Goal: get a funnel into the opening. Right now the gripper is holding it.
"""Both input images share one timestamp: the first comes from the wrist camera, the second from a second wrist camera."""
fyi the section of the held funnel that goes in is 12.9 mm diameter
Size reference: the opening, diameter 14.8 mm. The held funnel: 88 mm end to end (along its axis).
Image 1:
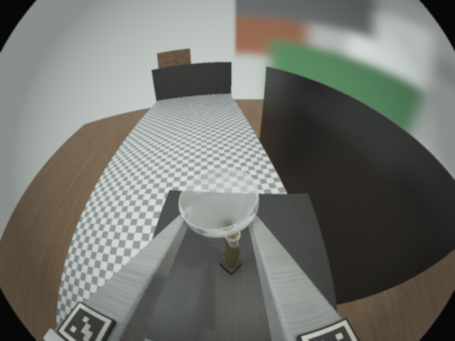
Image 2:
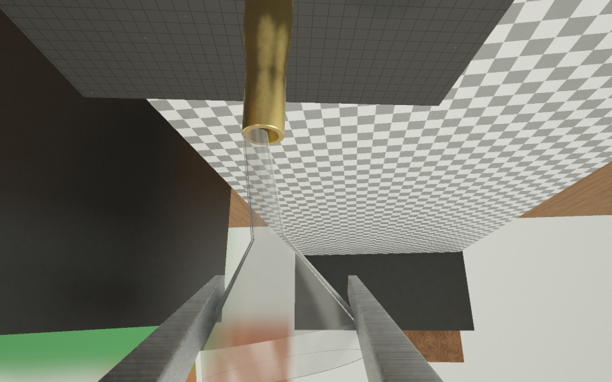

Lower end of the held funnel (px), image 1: (234, 243)
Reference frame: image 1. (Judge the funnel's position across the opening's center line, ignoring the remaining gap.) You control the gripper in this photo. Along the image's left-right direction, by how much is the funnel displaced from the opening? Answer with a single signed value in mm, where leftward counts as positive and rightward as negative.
-2.5 mm
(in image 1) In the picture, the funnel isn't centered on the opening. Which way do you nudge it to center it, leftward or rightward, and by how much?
Leftward, 2.5 mm
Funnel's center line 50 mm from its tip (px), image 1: (226, 222)
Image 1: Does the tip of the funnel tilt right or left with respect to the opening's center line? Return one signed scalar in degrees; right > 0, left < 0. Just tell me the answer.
9
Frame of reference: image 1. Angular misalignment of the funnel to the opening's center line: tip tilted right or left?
Right
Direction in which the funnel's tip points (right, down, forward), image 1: [0.16, 0.75, 0.64]
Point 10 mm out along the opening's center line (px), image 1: (232, 230)
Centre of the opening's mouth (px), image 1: (232, 234)
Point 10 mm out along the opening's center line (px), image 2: (262, 155)
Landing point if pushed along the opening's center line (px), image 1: (233, 246)
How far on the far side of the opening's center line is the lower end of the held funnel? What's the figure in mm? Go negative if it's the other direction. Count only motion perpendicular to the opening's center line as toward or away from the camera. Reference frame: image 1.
-16.6
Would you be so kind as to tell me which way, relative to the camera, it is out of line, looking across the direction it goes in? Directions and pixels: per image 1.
Toward the camera
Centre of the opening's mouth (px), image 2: (263, 135)
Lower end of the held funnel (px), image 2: (254, 134)
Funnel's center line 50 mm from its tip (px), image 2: (270, 253)
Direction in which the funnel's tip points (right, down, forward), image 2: [-0.16, -0.93, 0.33]
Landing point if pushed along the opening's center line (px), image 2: (255, 117)
